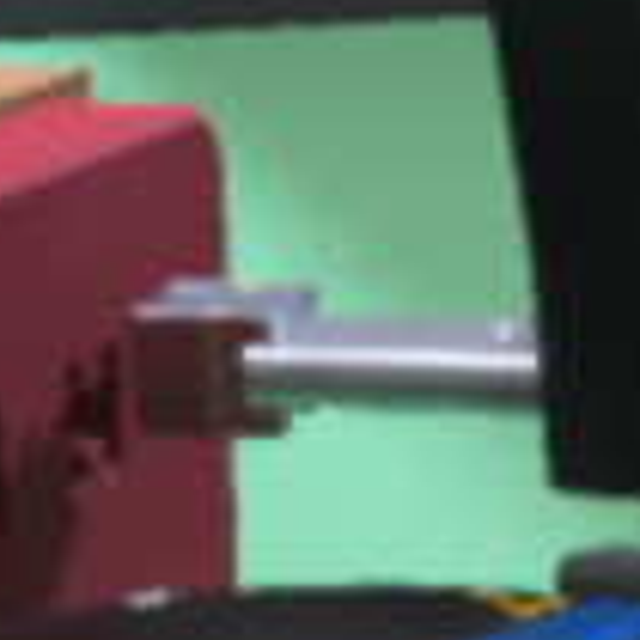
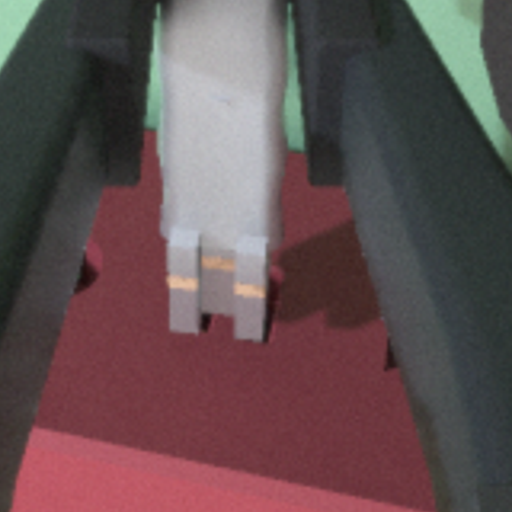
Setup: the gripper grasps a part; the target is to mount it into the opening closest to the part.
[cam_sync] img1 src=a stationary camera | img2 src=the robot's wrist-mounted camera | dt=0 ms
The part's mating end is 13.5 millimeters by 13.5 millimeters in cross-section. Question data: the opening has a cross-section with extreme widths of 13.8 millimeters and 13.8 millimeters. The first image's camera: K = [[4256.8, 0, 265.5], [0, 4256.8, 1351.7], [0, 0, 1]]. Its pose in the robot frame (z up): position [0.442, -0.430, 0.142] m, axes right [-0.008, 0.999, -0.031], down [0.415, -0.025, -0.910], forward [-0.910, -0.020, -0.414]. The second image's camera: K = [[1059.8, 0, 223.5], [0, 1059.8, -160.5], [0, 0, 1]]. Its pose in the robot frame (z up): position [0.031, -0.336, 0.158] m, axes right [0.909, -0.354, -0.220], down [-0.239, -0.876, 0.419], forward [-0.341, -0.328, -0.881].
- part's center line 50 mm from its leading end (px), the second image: (223, 31)
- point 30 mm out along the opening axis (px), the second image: (234, 151)
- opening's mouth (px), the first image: (95, 418)
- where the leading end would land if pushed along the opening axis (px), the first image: (93, 354)

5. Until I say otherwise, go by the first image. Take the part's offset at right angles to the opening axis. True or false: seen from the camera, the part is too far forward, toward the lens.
True

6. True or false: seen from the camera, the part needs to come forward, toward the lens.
False
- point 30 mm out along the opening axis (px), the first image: (341, 431)

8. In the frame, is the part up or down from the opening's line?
It's up from the line in the frame.
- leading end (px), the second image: (222, 299)

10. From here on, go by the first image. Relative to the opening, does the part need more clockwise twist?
Yes.
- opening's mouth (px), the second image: (233, 296)
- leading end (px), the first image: (153, 357)

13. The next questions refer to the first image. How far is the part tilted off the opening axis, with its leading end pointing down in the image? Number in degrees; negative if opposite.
1

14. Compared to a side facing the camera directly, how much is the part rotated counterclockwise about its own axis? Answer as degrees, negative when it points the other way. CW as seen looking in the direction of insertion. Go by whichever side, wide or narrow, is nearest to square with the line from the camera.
17
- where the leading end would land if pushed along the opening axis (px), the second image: (222, 333)

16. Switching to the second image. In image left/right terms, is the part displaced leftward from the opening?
Yes

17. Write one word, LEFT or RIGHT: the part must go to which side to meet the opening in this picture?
RIGHT
